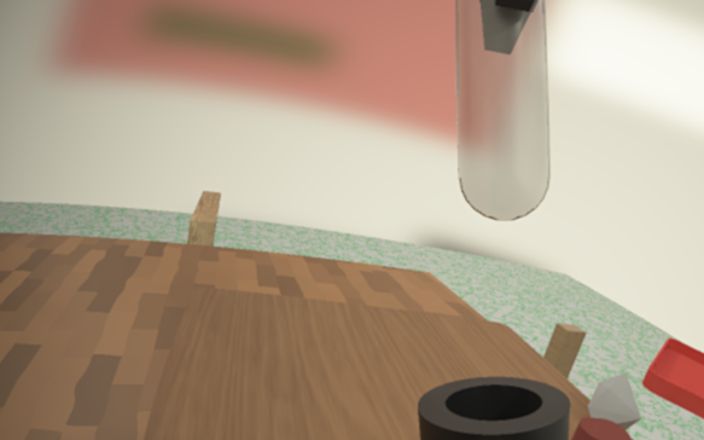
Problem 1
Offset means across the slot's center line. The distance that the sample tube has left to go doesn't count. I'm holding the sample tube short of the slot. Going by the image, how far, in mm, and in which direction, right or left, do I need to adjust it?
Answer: 1.9 mm, left

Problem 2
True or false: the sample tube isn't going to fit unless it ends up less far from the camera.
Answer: True

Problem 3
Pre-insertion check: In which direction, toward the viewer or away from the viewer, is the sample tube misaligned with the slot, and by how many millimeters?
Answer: Away from the viewer, 4.8 mm

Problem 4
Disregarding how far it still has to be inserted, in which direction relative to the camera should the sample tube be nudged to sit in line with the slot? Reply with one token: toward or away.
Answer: toward

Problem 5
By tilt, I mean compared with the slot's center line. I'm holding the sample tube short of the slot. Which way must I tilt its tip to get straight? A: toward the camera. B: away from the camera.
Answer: A

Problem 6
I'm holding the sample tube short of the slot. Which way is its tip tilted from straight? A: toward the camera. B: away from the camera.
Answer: B
